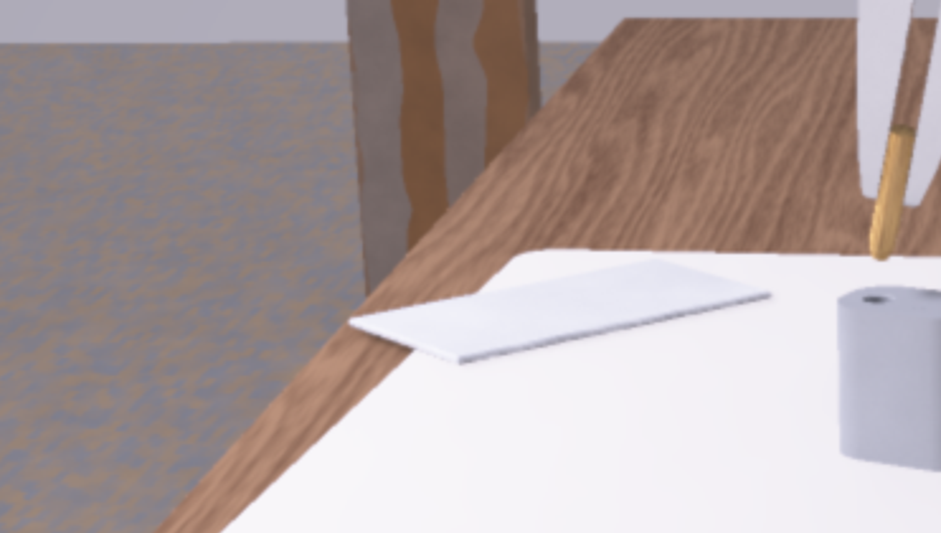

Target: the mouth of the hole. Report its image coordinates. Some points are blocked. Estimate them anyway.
(878, 299)
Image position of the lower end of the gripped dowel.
(880, 257)
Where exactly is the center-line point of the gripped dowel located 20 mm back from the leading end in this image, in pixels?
(895, 176)
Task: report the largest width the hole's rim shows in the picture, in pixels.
30
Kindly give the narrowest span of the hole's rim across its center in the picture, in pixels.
7
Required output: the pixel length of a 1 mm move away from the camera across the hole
1.1
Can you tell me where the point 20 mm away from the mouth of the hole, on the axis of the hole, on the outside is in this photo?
(877, 209)
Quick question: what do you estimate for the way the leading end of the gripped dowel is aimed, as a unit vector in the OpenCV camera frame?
[-0.16, 0.82, 0.55]
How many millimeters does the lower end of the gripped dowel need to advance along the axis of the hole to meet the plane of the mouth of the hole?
8.7 mm
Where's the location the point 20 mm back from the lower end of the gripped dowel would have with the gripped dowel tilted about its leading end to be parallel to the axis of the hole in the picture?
(879, 167)
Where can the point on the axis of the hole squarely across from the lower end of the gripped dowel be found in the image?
(878, 260)
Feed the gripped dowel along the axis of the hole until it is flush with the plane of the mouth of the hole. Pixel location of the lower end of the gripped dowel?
(880, 295)
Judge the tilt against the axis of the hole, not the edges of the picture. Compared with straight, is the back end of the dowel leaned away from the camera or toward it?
Toward the camera
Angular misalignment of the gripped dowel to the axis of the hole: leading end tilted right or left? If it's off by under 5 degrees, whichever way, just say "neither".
left
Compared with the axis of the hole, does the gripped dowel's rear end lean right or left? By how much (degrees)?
10 degrees right
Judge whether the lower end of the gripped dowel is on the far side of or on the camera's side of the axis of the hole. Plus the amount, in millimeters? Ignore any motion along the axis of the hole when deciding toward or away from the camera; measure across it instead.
Unclear from this view: somewhere between 2.0 mm to the camera's side and 8.0 mm to the far side. I'd look again from closer, or from another side.
